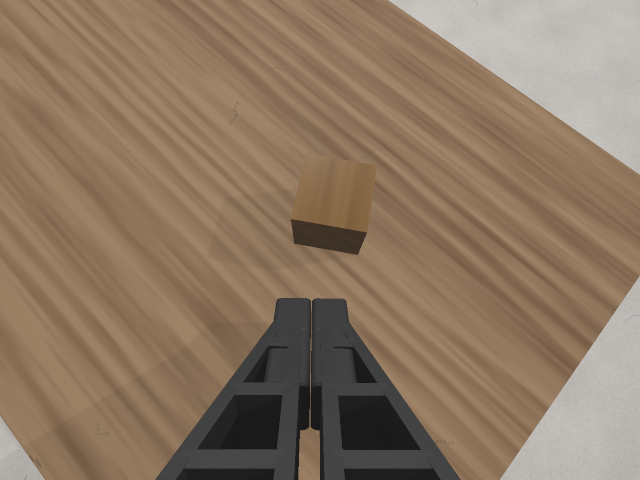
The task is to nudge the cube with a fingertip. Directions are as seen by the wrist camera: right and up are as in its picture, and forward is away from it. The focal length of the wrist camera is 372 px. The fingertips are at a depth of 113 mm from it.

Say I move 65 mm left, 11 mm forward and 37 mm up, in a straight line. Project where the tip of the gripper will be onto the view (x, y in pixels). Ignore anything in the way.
(116, 201)

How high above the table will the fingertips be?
12 mm

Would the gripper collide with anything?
No
